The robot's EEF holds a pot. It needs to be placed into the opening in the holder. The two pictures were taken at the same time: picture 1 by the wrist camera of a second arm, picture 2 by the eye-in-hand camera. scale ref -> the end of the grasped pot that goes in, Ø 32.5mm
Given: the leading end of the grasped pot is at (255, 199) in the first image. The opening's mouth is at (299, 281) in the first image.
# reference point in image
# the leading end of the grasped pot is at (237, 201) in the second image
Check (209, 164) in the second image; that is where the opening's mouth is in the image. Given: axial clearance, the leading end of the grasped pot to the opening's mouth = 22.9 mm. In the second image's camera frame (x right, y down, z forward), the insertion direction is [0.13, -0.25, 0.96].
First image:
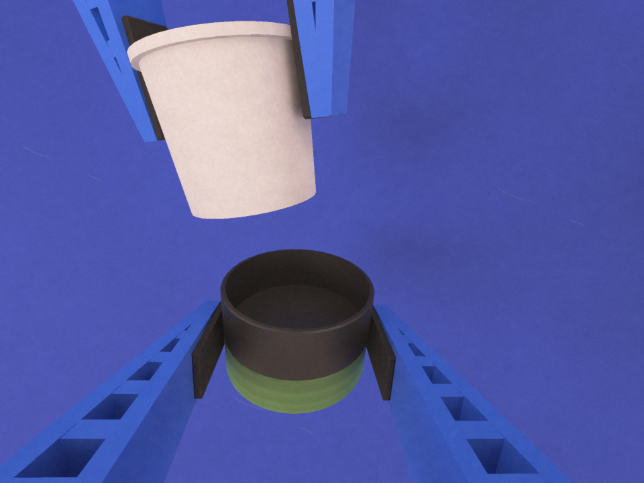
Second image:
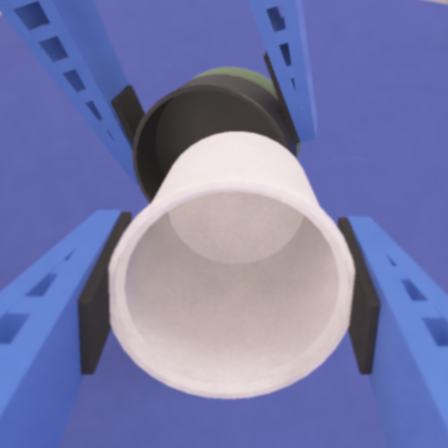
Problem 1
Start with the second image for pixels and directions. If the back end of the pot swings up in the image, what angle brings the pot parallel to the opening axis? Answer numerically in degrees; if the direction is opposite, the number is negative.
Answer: 1

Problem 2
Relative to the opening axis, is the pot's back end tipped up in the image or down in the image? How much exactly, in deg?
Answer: down, 1 deg
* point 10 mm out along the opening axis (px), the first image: (300, 250)
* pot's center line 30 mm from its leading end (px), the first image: (229, 74)
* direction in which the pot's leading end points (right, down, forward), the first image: [0.13, 0.93, 0.35]
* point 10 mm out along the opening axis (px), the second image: (198, 178)
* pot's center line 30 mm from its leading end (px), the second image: (233, 278)
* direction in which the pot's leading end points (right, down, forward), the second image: [-0.07, -0.27, 0.96]
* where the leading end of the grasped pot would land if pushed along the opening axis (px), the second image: (256, 164)
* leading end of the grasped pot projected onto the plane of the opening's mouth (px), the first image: (257, 274)
